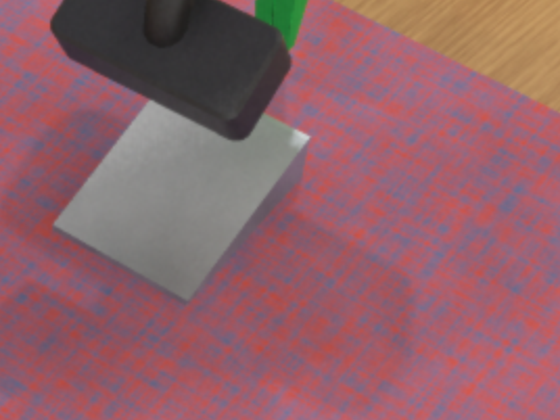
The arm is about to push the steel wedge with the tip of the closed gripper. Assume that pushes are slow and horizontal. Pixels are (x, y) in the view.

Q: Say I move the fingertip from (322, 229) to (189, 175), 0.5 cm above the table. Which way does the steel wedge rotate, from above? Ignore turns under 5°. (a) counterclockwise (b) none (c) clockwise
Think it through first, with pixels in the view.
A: In the view, it goes mostly left.
The center of mass is at (194, 174).
The push's line passes through the center of mass.
Pushing left, through the center of mass, slides it with almost no turn.
Answer: b
